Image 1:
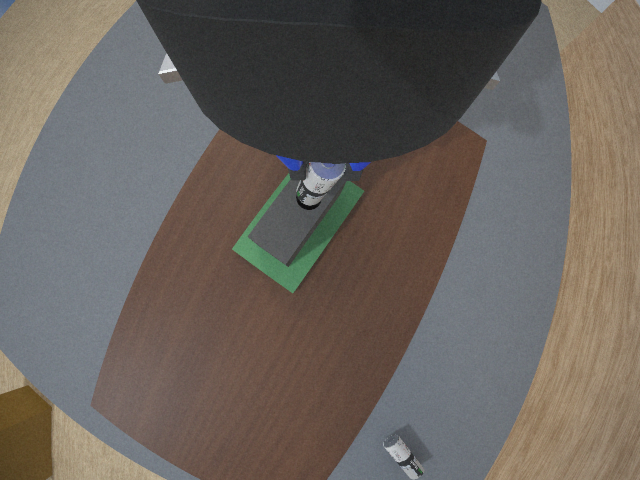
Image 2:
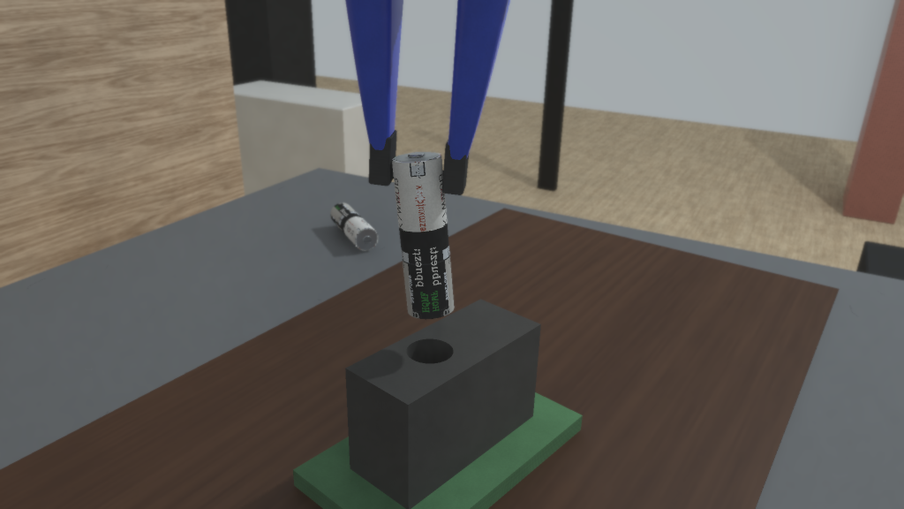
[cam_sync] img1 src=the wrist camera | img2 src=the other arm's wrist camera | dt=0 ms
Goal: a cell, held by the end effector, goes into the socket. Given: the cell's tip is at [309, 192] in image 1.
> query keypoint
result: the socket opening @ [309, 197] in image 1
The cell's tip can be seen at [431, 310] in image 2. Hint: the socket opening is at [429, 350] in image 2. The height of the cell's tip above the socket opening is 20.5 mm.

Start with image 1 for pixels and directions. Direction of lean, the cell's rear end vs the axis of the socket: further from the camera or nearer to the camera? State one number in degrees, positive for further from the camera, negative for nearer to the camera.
-3
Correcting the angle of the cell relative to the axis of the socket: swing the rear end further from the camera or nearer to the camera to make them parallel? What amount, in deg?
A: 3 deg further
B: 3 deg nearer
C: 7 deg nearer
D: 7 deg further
A
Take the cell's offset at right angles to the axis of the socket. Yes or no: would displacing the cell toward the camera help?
No
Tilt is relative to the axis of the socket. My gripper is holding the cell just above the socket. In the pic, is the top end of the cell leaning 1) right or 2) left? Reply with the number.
1
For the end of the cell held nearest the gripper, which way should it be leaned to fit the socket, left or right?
left
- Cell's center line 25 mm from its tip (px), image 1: [314, 183]
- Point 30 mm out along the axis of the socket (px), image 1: [310, 186]
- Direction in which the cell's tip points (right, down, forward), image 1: [-0.17, 0.07, 0.98]
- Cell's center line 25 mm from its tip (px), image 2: [426, 257]
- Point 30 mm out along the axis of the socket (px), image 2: [430, 292]
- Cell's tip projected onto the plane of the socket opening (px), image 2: [430, 349]
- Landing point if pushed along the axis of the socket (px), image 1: [309, 199]
